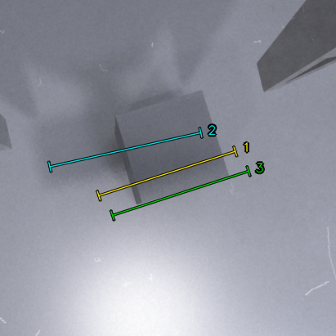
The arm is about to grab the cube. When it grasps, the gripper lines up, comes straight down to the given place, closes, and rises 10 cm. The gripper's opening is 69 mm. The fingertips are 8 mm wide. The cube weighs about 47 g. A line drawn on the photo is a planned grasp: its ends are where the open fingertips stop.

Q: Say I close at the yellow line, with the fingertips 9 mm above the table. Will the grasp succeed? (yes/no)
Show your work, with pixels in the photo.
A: Open fingertips: (98, 195) and (235, 151)
Way in: clear.
The fingers overlap it by 28 mm from their tips.
Width at the pads: 37 mm
Once gripped, the pads press on it head-on.
Weight: about 47 g
Center of mass: (166, 152), 9 mm horizontally from the middle of where it's gripped
The pads can hold that.
Answer: yes
